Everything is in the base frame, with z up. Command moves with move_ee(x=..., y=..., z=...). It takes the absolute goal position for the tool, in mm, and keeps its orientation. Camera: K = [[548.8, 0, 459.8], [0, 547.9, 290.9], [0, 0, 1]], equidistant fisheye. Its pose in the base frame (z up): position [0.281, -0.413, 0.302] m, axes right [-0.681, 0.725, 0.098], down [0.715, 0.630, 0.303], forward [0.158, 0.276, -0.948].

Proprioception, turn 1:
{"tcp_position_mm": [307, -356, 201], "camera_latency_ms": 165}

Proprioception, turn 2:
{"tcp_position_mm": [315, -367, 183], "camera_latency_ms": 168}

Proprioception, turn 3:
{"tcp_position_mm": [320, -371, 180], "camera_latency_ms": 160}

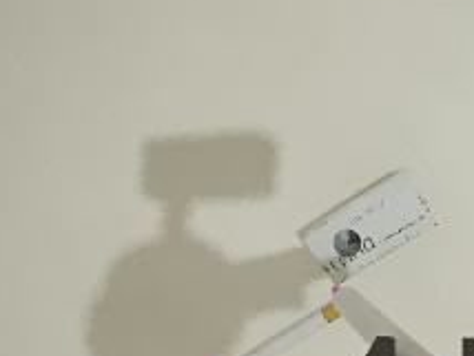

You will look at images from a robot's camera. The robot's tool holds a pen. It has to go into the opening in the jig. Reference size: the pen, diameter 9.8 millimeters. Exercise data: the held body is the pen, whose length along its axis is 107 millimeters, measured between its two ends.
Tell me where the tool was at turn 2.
[315, -367, 183]
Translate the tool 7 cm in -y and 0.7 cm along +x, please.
move_ee(x=327, y=-441, z=180)
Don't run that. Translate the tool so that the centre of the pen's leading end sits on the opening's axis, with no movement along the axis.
move_ee(x=320, y=-373, z=180)
